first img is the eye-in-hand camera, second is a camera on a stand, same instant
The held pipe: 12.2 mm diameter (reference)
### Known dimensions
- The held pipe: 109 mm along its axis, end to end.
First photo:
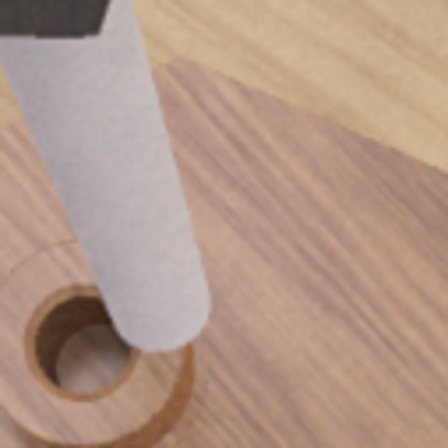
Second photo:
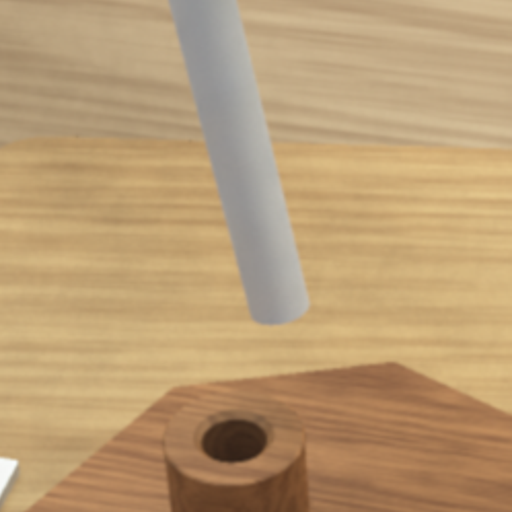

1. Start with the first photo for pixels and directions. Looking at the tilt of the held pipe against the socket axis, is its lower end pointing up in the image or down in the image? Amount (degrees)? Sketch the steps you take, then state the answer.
Lower end at (160, 304)
50 mm back along its center line: (90, 104)
If it were straight, that would be at (122, 203)
The difference has a component of 103.5 px up in the image
At about 10.76 px/mm, that's 103.5 / 10.76 = 9.6 mm
Its tail end leans asin(9.6 / 50) = 11° that way, so its lower end points down in the image
=> Down, 11°

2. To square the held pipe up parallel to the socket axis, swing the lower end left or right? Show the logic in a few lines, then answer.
Lower end at (160, 304)
50 mm back along its center line: (90, 104)
If it were straight, that would be at (122, 203)
The difference has a component of 33.0 px left
At about 10.72 px/mm, that's 33.0 / 10.72 = 3.1 mm
Its tail end leans asin(3.1 / 50) = 4° that way, so its lower end points right
=> Left
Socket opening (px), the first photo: (81, 342)
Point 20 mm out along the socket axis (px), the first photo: (63, 317)
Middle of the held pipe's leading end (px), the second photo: (279, 308)
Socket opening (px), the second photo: (233, 436)
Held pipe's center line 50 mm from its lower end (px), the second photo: (224, 86)
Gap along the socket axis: 27.8 mm
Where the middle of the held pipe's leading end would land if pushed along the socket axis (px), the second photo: (287, 411)
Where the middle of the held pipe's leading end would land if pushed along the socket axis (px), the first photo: (174, 341)
